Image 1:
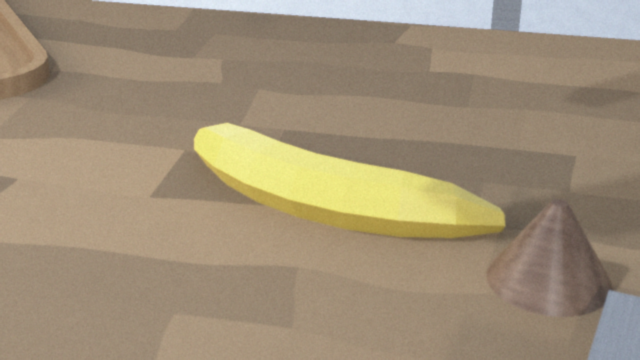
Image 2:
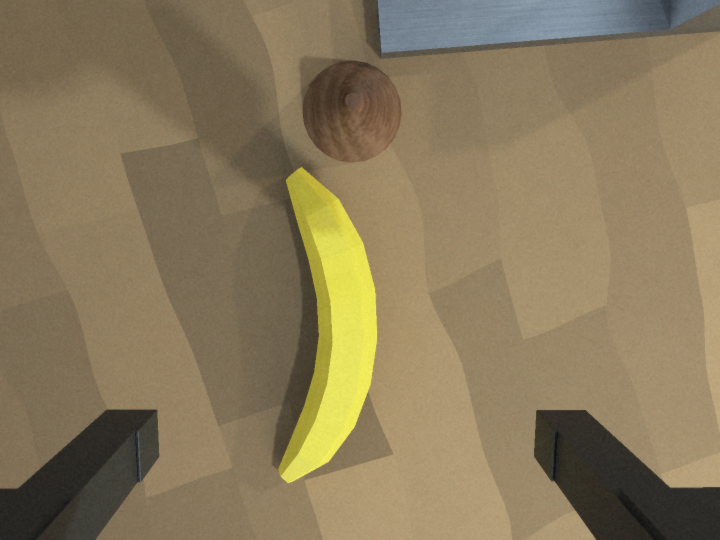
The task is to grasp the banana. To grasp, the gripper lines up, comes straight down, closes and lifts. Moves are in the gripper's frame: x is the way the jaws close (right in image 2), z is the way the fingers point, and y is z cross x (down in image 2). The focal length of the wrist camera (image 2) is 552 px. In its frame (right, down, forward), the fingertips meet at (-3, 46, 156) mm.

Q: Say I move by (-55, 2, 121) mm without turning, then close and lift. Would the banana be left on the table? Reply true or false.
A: true
